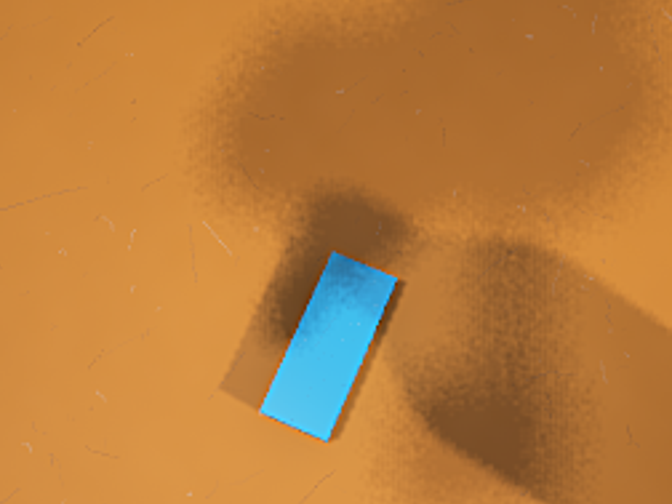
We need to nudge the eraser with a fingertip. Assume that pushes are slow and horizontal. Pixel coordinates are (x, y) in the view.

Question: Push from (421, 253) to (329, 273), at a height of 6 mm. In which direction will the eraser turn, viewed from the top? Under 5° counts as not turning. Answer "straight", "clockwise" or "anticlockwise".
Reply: anticlockwise
